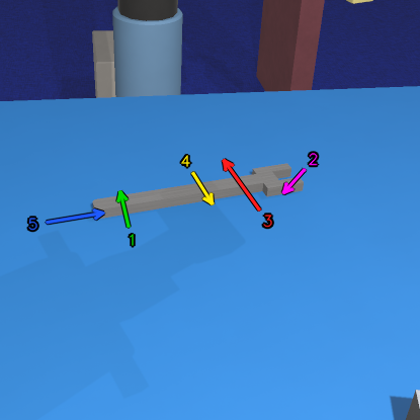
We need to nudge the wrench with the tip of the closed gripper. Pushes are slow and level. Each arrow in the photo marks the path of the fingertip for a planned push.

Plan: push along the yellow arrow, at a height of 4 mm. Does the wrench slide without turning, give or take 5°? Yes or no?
No
